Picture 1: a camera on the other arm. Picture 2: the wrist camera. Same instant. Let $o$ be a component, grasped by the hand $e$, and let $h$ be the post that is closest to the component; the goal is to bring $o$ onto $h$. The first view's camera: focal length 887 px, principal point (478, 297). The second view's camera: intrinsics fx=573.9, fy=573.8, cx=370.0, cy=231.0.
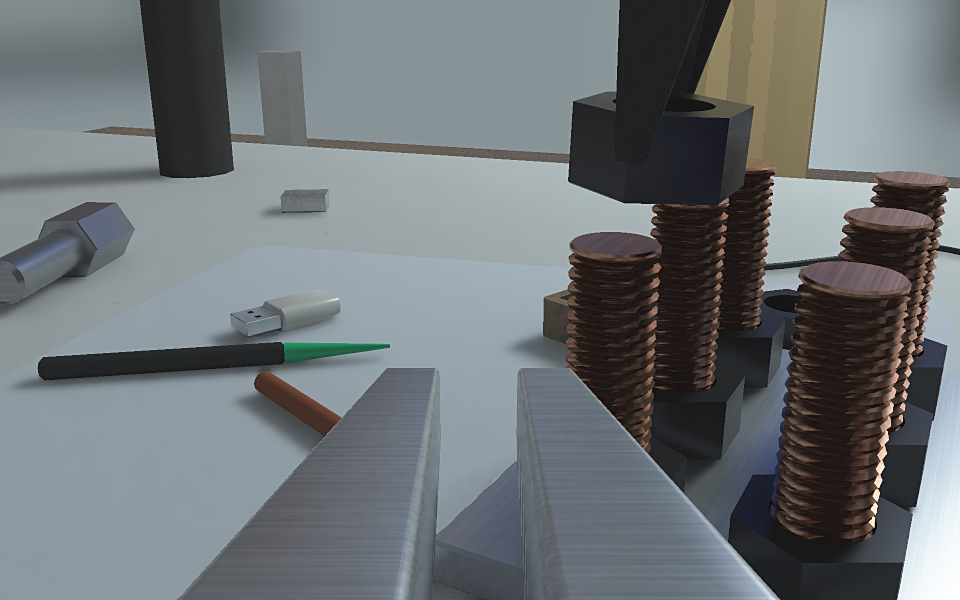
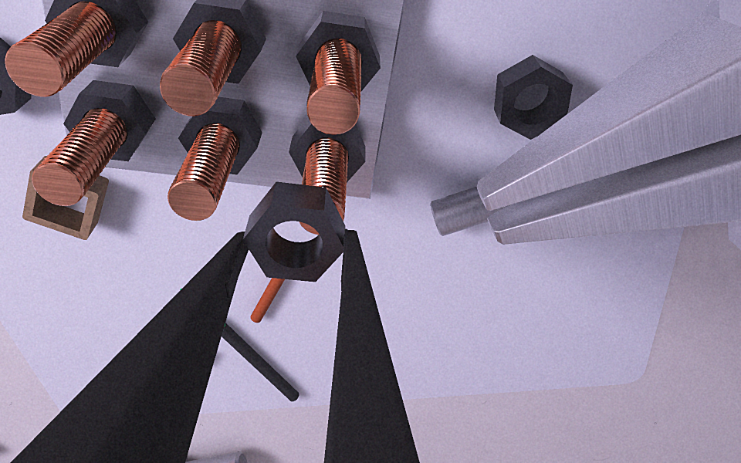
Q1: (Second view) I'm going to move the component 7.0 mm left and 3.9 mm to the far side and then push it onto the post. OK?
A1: Not yet. That move goes the wrong way. Swing the component's rear end 3 deg to the far side, pivoting on its leading end. Shift the component 7.0 mm right and 3.9 mm to the far side. Then push it straight on.
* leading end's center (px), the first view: (655, 185)
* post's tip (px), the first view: (615, 242)
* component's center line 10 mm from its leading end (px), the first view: (661, 125)
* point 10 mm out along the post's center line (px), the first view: (618, 184)
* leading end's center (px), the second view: (297, 220)
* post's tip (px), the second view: (320, 217)
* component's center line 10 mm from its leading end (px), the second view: (295, 238)
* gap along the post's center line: 8.9 mm
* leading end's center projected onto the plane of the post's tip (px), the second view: (300, 204)
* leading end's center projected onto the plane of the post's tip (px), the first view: (652, 236)
